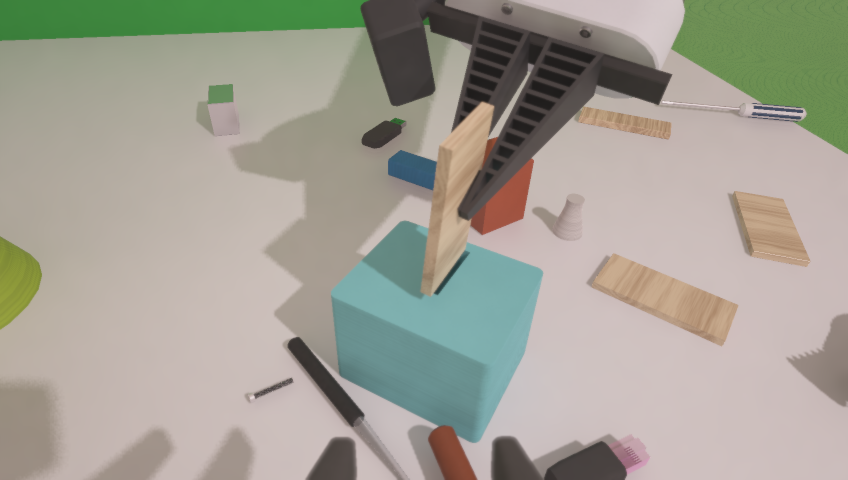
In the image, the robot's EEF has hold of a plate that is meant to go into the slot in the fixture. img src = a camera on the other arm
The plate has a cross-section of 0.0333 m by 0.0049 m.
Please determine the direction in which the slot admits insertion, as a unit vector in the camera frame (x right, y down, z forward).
[-0.03, 0.78, 0.62]
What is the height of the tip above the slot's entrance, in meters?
0.0067 m
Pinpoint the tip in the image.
[443, 269]
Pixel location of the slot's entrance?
[449, 270]
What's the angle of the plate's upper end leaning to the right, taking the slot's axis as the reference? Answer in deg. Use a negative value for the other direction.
4
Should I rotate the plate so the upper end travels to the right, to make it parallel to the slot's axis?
No
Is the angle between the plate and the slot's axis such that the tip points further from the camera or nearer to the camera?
Further
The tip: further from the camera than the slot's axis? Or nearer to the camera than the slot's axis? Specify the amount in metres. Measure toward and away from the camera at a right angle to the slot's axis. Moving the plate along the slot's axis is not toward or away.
Nearer, 0.0072 m
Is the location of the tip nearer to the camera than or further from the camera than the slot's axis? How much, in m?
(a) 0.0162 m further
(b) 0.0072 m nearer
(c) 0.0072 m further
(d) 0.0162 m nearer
b
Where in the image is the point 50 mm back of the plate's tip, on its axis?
[458, 180]
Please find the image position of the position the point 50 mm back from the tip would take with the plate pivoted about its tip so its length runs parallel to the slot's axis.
[451, 171]
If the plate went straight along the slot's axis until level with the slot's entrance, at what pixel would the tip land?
[442, 281]
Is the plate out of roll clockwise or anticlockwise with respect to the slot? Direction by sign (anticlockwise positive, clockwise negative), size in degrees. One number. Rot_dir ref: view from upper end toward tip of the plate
0
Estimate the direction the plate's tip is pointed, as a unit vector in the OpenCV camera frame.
[-0.09, 0.71, 0.70]
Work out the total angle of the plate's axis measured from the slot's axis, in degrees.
7°
